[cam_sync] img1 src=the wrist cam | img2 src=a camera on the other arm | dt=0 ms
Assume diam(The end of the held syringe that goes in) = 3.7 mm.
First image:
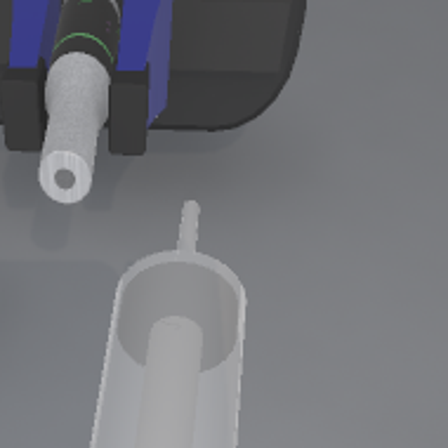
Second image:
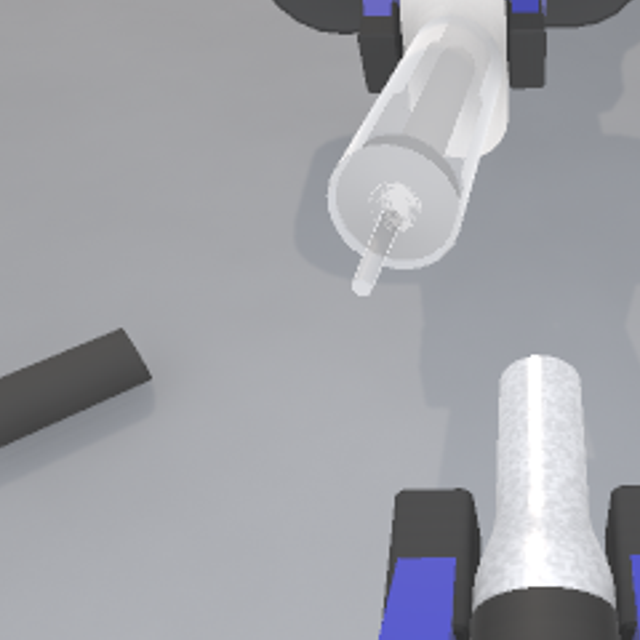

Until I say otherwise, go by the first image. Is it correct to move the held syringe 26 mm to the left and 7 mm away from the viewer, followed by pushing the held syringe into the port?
No. Tilt the held syringe's tail end 3 degrees to the right and 7 degrees toward the viewer, pivoting on its tip. Then make that move, and slide it straight in.
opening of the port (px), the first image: (64, 179)
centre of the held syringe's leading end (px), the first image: (191, 206)
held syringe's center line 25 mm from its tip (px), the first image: (179, 306)
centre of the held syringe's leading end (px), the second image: (361, 287)
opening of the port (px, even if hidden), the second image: (540, 382)
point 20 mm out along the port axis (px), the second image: (538, 290)
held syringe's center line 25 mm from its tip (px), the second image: (395, 209)
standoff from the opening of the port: 16 mm
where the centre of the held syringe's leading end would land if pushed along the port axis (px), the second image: (344, 362)
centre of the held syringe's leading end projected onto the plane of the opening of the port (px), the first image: (191, 160)
